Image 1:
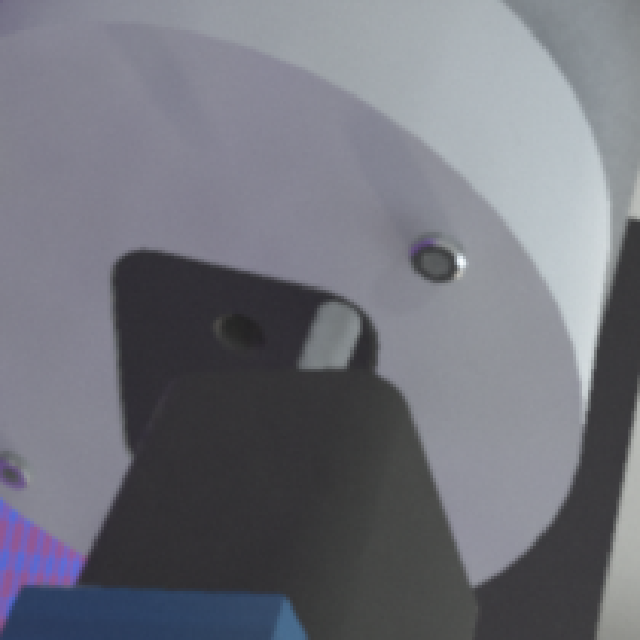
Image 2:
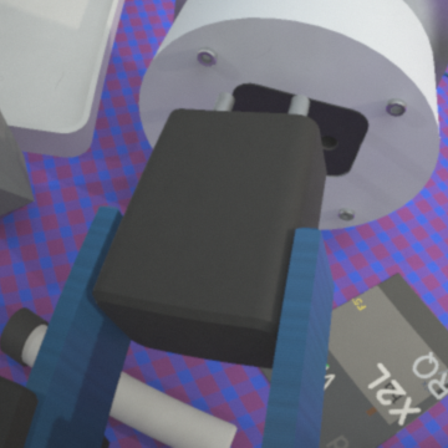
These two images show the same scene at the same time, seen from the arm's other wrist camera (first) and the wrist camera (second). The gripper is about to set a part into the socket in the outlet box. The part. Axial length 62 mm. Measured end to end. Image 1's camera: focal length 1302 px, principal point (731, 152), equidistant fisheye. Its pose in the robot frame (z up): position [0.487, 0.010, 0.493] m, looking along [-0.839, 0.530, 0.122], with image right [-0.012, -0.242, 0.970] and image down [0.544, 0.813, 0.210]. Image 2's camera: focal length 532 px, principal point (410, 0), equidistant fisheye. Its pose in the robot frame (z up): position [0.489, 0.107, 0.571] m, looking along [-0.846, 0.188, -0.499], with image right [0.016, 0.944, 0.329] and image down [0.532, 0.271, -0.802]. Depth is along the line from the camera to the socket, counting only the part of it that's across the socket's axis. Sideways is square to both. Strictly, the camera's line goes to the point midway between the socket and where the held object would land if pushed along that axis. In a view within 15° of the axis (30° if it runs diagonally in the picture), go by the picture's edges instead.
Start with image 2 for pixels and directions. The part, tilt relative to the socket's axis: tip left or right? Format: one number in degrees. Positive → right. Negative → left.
1
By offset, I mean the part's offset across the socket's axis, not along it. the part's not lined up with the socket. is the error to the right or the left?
to the left
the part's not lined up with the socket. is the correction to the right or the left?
to the right
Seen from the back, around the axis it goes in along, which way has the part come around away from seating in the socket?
Counterclockwise
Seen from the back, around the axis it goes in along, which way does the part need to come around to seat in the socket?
Clockwise
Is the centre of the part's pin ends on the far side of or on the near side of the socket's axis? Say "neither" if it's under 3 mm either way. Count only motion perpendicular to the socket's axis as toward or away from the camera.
Near side
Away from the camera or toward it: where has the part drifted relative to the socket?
Toward it
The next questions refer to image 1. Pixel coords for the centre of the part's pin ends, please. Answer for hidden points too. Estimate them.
(365, 391)
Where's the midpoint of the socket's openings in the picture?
(240, 399)
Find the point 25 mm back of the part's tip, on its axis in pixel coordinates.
(303, 584)
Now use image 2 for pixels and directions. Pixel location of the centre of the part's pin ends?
(263, 98)
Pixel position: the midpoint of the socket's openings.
(293, 134)
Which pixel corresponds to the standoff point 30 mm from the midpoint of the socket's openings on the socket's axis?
(276, 227)
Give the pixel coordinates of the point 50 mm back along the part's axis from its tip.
(209, 280)
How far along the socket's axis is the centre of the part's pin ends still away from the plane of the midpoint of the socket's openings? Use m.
0.004 m
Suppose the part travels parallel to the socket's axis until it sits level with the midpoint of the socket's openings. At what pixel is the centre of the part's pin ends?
(266, 87)
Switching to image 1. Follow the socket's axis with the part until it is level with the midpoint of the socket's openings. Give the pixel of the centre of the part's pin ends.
(374, 363)
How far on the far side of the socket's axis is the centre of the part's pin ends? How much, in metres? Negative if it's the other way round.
-0.013
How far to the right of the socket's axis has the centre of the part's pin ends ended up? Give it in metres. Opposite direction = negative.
0.012
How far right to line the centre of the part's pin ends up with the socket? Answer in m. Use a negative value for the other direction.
-0.012
